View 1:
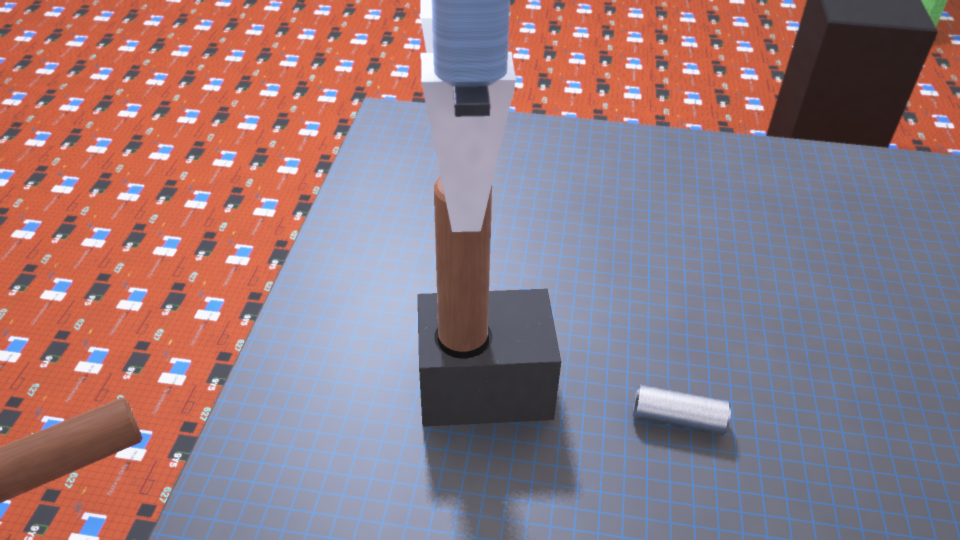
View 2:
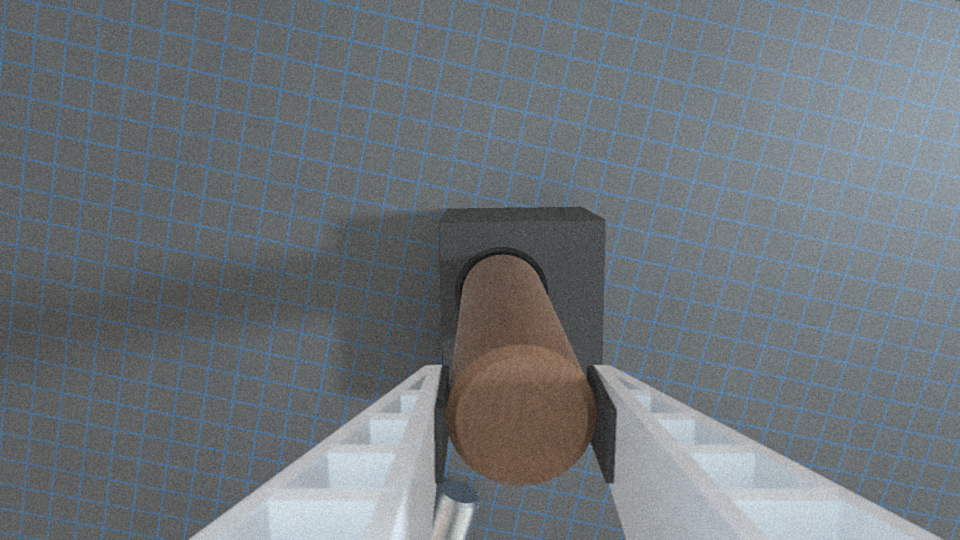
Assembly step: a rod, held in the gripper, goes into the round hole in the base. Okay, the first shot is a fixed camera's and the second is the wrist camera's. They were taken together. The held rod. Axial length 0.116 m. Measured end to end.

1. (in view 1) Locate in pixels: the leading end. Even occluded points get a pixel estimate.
[463, 334]
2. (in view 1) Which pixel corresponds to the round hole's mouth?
[463, 336]
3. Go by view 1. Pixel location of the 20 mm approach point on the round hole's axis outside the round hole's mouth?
[463, 314]
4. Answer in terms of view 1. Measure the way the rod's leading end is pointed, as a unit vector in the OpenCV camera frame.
[-0.01, 0.73, 0.69]
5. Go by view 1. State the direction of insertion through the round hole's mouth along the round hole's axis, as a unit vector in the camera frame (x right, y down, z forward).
[-0.01, 0.73, 0.68]
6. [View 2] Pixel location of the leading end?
[502, 293]
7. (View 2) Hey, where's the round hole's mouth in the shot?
[501, 293]
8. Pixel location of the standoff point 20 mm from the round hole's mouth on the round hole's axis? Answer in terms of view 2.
[503, 305]
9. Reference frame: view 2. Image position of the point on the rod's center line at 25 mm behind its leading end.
[504, 309]
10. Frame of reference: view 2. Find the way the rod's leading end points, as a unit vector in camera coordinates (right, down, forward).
[0.00, -0.18, 0.98]
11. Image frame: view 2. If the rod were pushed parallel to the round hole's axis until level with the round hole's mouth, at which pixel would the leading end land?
[502, 292]
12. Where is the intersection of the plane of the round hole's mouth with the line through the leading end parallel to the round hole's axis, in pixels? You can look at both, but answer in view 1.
[463, 336]
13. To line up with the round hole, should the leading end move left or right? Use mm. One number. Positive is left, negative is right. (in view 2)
0
